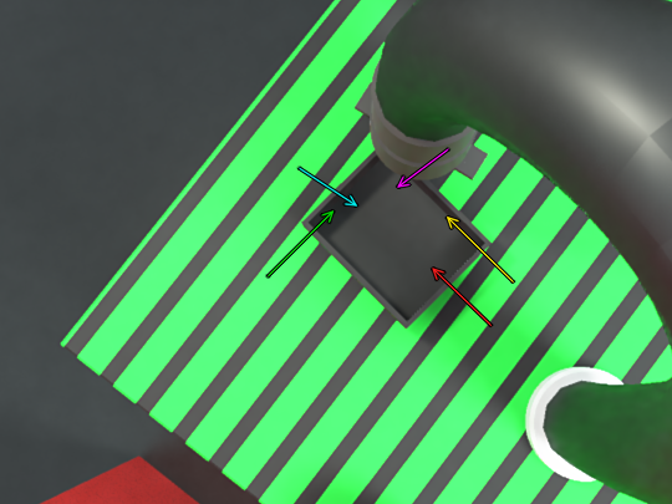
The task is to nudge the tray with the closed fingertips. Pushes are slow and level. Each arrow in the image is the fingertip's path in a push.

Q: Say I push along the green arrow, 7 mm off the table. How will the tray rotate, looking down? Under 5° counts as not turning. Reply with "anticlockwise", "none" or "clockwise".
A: clockwise
